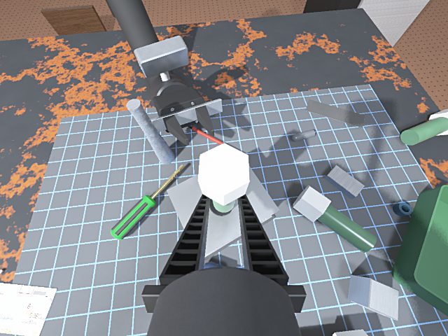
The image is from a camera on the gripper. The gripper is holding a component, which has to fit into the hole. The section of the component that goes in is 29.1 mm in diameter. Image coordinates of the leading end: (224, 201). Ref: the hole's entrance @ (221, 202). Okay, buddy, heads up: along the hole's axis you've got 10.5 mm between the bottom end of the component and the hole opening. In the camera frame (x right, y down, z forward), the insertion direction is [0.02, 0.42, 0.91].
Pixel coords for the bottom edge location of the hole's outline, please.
(221, 215)
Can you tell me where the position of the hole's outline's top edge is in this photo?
(221, 191)
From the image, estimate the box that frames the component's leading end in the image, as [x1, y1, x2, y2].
[213, 191, 234, 212]
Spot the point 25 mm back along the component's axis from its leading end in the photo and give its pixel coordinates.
(224, 196)
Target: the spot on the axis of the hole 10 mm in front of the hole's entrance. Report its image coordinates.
(221, 201)
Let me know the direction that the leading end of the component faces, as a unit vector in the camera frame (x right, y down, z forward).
[0.00, 0.42, 0.91]
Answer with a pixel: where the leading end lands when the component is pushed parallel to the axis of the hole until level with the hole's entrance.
(224, 203)
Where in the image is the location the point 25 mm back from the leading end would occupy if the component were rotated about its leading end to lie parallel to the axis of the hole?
(223, 196)
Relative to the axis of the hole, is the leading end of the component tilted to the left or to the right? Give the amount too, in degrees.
Left, 1°
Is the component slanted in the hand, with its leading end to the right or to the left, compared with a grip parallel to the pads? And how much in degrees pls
0°
